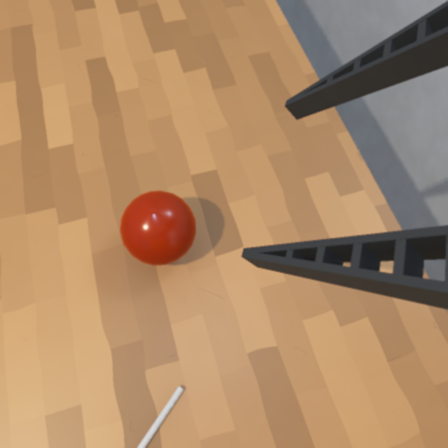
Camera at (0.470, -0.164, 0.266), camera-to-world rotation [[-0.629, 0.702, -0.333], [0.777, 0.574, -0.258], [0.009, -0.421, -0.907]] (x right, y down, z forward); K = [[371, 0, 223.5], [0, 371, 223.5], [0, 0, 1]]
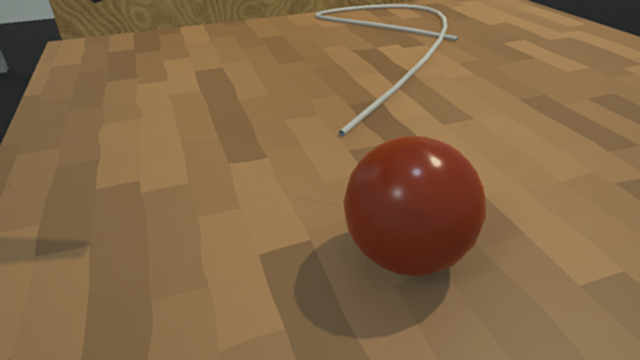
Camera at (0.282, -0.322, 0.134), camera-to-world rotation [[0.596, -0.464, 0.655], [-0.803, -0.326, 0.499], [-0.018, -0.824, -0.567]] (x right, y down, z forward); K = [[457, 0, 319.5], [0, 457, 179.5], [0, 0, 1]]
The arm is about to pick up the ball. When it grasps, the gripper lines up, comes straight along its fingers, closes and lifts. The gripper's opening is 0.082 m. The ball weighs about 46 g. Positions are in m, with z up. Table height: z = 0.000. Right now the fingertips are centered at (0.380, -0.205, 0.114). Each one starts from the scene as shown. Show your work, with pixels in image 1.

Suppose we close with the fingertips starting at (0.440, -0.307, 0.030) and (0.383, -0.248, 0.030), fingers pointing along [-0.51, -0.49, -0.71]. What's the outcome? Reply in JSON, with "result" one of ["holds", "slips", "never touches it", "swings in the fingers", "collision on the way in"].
Open fingertips: (89, 218) and (206, 209)
Their height above the table: 0.030 m
Way in: clear.
The fingers overlap it by 0.030 m from their tips.
Width at the pads: 0.052 m
Once gripped, the pads press on it about 15° from head-on.
Weight: about 46 g
Center of mass: (158, 228)
The pads can hold that.
Answer: {"result": "holds"}

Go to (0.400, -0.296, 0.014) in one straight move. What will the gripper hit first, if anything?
Path of the gripper's tip: (273, 176) to (144, 199)
Height above the table: 0.114 m to 0.014 m
After 0.098 m, a finger hits the ball at (155, 252).
Answer: The ball

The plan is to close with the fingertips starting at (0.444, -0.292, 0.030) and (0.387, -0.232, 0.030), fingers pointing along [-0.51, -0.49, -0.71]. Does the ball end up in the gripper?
Open fingertips: (100, 235) and (219, 226)
Their height above the table: 0.030 m
Way in: clear.
The fingers overlap it by 0.021 m from their tips.
Width at the pads: 0.051 m
Once gripped, the pads press on it about 15° from head-on.
Weight: about 46 g
Center of mass: (158, 228)
The pads can hold that.
Answer: Yes

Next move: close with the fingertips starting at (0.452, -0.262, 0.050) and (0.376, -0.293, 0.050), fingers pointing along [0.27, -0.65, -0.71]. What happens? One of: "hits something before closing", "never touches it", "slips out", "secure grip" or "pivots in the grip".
Open fingertips: (115, 259) and (162, 153)
Their height above the table: 0.050 m
Way in: clear.
The fingers overlap it by 0.009 m from their tips.
They meet a corner or a slope.
That's too steep for friction to hold.
Answer: slips out

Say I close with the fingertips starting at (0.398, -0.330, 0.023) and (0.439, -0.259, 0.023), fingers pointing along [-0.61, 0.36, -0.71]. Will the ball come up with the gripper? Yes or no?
Open fingertips: (113, 167) and (141, 261)
Their height above the table: 0.023 m
Way in: a finger hits the ball at (140, 257).
Answer: No

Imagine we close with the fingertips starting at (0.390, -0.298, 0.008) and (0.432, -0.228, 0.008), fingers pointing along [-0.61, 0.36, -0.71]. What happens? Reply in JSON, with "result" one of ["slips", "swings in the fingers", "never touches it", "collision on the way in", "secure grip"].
Open fingertips: (153, 192) and (184, 286)
Their height above the table: 0.008 m
Way in: clear.
The fingers overlap it by 0.042 m from their tips.
Width at the pads: 0.051 m
Once gripped, the pads press on it about 5° from head-on.
Weight: about 46 g
Center of mass: (158, 228)
The pads can hold that.
Answer: {"result": "secure grip"}

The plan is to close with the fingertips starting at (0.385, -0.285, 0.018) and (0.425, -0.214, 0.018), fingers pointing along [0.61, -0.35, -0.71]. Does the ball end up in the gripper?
Open fingertips: (168, 190) and (205, 288)
Their height above the table: 0.018 m
Way in: clear.
The fingers overlap it by 0.018 m from their tips.
They meet a corner or a slope.
That's too steep for friction to hold.
Answer: No

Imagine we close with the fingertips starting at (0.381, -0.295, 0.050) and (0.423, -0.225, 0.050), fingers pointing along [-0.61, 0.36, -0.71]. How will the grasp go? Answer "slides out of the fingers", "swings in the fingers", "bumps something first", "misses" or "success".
Open fingertips: (155, 157) and (192, 261)
Their height above the table: 0.050 m
Way in: clear.
The fingers overlap it by 0.010 m from their tips.
They meet a corner or a slope.
That's too steep for friction to hold.
Answer: slides out of the fingers
